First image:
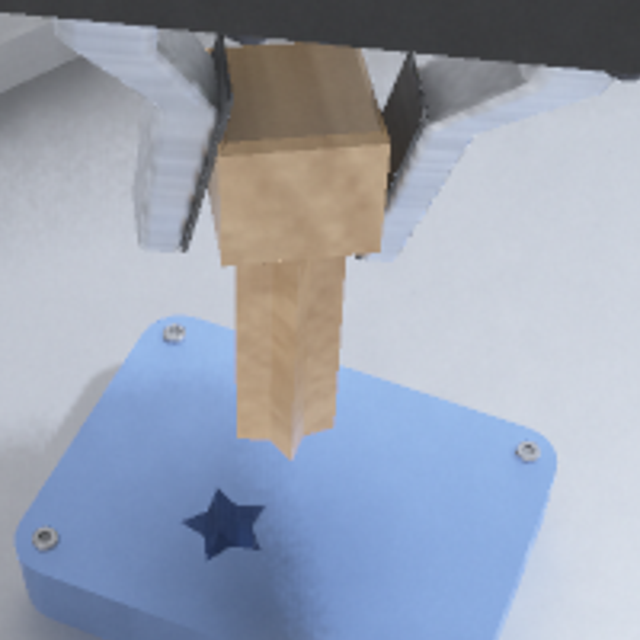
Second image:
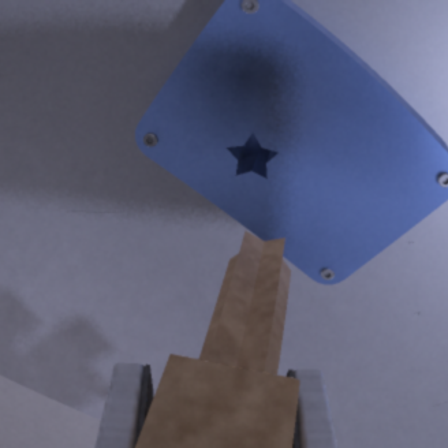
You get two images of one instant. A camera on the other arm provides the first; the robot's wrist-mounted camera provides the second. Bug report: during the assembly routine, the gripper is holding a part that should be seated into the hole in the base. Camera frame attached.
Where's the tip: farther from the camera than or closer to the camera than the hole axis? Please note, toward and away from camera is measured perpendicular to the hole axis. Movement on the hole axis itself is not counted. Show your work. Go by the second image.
The second image: tip at (262, 255), hole at (252, 157)
The first image: tip at (283, 423), hole at (226, 525)
Let g be the gap along the axis, d the offset away from the second image's camera, and s the offset to the right in the second image
s ≈ 8.9 mm
In the second image it looks 18.7 mm out along the axis: 0.42 g + 0.9 d - 0.08 s = 18.7
In the first image it looks 13.7 mm out along the axis: 0.55 g - 0.84 d - 0.04 s = 13.7
Solving: g = 34.2 mm, d = 5.6 mm
=> farther

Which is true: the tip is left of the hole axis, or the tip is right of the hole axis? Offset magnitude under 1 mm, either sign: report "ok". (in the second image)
right

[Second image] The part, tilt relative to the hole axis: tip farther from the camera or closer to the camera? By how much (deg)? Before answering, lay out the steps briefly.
If it were straight, the part would be seen about 36° from end-on
It's seen about 35° from end-on
Its tail end leans 36 - 35 = 1° closer to the camera, so its tip points farther from the camera
=> farther, 1°
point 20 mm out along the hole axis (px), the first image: (222, 451)
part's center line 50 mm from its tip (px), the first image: (290, 143)
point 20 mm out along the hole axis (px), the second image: (239, 191)
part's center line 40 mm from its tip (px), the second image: (229, 402)
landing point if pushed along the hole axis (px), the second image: (278, 184)
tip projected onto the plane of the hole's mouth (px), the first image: (282, 553)
